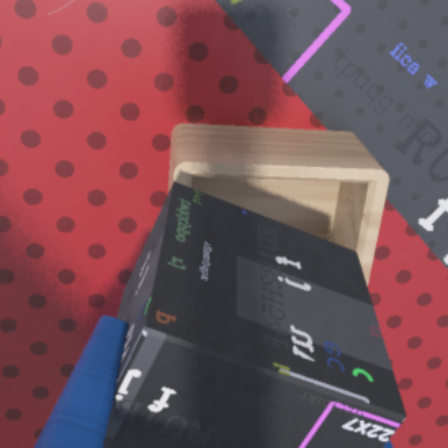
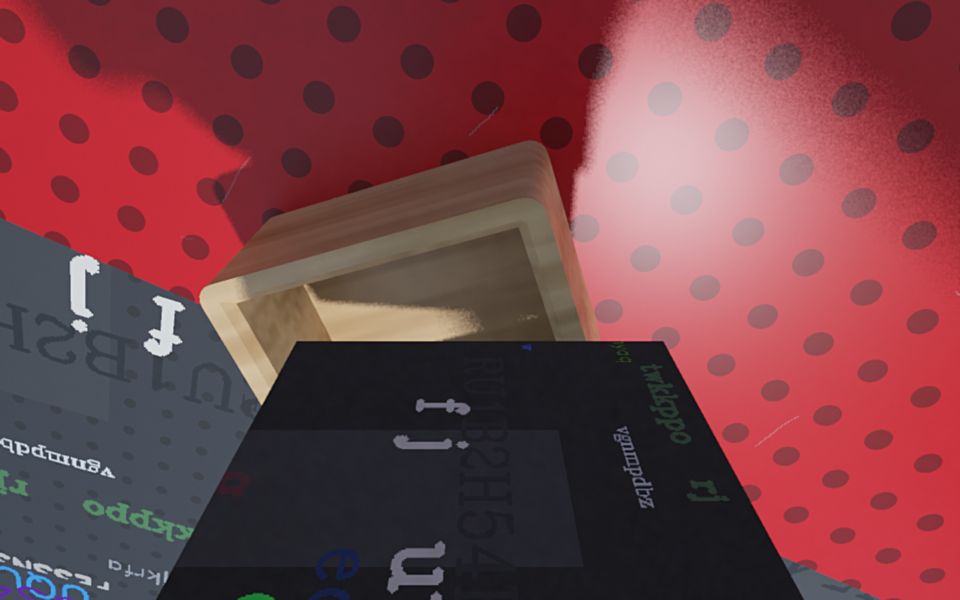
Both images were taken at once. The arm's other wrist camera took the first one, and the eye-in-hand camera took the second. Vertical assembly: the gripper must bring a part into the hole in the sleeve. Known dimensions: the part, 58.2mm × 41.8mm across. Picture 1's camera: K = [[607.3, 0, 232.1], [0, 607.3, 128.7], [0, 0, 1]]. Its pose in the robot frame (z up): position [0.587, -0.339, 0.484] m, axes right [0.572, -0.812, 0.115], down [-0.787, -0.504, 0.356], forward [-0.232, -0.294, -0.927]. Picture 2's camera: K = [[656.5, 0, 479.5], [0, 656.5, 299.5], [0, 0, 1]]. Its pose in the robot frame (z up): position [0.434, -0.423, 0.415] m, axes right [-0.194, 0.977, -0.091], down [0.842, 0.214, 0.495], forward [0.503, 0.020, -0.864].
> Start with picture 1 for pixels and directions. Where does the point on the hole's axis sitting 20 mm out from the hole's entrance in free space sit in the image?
(287, 273)
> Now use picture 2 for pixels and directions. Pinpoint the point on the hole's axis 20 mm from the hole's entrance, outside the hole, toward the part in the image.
(388, 427)
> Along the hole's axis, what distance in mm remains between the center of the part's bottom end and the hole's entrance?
24.7 mm
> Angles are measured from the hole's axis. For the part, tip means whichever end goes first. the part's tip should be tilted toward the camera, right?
yes
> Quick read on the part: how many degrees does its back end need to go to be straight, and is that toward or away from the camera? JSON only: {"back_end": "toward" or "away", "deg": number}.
{"back_end": "away", "deg": 6.5}
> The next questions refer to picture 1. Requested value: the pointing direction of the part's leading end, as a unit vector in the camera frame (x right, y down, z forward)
[0.01, -0.41, 0.91]
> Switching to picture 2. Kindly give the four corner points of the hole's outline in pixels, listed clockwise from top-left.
(232, 308), (518, 231), (579, 416), (324, 466)
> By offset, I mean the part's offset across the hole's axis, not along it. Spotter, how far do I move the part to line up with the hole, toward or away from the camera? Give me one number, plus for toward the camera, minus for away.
-4.6 mm
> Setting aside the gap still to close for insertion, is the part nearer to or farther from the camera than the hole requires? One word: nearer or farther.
nearer
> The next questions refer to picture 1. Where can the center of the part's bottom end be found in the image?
(238, 269)
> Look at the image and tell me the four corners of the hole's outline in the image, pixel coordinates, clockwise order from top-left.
(192, 179), (370, 185), (349, 295), (183, 293)
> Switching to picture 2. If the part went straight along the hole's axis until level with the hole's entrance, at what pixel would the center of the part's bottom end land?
(490, 363)
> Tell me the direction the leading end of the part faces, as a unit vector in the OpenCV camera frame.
[0.00, -0.41, 0.91]
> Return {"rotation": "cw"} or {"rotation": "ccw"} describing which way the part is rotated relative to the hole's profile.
{"rotation": "cw"}
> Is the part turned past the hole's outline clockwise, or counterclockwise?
clockwise
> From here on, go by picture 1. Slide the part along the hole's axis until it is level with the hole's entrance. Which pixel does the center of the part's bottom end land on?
(229, 228)
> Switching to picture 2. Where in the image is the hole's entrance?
(409, 363)
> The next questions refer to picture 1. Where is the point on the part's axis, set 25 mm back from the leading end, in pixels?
(238, 328)
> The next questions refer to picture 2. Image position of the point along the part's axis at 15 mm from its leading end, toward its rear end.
(479, 506)
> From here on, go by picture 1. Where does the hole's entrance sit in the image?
(275, 240)
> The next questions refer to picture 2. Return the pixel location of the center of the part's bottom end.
(479, 445)
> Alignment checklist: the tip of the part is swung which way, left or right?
left
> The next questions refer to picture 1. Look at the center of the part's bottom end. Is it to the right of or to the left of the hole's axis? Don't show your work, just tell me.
Left
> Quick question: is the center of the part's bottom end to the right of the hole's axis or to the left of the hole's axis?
Left
